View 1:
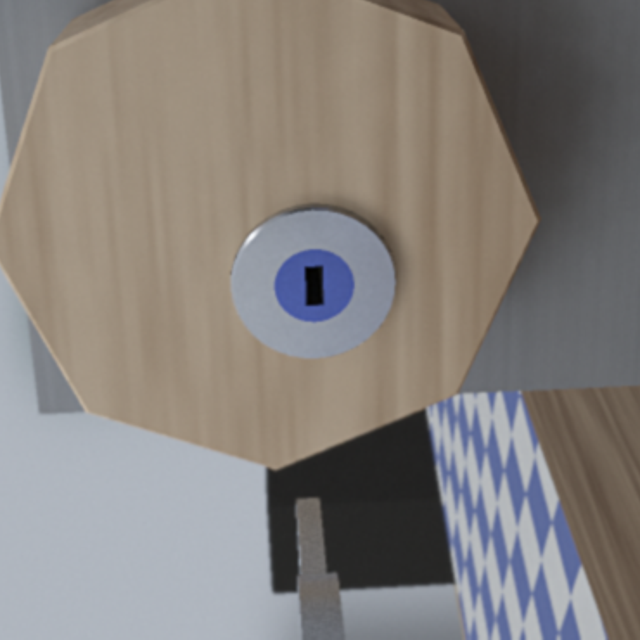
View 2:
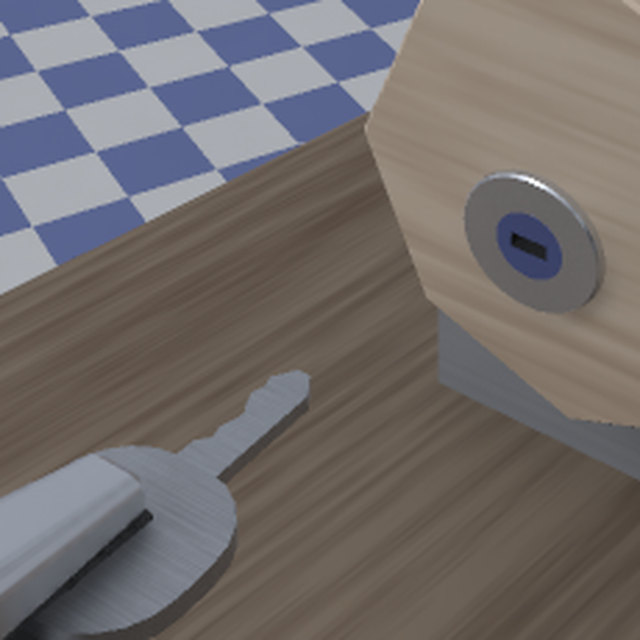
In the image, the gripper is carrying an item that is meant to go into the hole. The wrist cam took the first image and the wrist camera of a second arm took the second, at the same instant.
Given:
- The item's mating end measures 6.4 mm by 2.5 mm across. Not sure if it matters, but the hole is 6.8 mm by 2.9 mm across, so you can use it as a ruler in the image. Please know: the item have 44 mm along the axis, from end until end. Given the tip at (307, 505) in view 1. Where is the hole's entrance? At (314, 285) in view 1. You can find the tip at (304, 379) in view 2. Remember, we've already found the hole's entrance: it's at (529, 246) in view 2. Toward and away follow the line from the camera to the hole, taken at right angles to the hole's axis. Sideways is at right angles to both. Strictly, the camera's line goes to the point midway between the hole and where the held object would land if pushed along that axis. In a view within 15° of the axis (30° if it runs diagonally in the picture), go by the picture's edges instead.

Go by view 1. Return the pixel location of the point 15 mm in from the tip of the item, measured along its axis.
(314, 600)
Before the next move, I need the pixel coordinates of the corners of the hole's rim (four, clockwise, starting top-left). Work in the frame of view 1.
(304, 266), (323, 265), (324, 305), (305, 306)
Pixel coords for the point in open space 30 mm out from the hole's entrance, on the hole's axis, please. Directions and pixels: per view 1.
(327, 390)
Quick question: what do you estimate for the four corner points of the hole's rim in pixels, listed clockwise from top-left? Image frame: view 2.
(511, 231), (547, 247), (546, 261), (510, 245)
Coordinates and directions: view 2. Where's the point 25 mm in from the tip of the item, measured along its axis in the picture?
(160, 504)
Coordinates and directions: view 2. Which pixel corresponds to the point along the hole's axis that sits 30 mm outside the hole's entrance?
(409, 357)
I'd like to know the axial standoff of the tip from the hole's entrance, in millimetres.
43.8 mm
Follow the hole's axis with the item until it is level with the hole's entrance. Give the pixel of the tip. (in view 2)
(495, 214)
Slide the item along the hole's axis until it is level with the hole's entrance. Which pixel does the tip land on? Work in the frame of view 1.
(293, 324)
